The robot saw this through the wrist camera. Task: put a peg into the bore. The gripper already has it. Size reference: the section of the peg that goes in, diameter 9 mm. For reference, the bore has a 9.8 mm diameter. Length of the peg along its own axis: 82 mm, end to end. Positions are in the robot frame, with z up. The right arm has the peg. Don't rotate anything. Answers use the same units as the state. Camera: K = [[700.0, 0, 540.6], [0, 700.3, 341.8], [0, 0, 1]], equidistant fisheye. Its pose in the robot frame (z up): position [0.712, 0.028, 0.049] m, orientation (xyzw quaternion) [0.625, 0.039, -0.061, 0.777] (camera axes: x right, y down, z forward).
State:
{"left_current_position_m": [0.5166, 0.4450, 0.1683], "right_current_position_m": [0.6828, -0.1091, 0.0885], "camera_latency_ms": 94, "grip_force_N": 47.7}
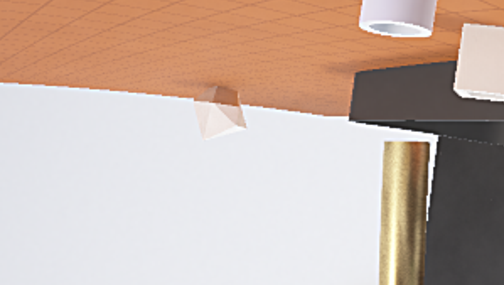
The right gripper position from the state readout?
[0.6828, -0.1091, 0.0885]
